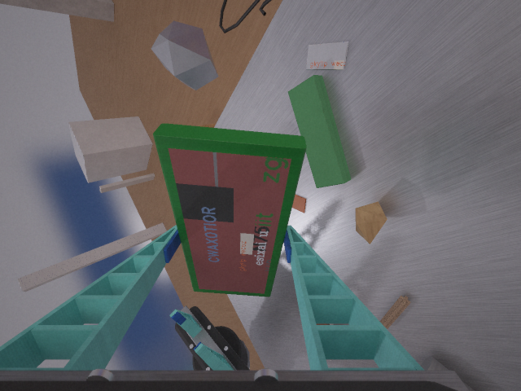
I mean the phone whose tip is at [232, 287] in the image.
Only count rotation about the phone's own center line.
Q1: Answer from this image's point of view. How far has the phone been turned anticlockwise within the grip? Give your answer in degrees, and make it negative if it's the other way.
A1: -2
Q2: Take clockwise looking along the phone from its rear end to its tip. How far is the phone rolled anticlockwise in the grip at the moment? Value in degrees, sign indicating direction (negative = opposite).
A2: -2
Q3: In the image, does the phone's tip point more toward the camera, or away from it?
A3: away
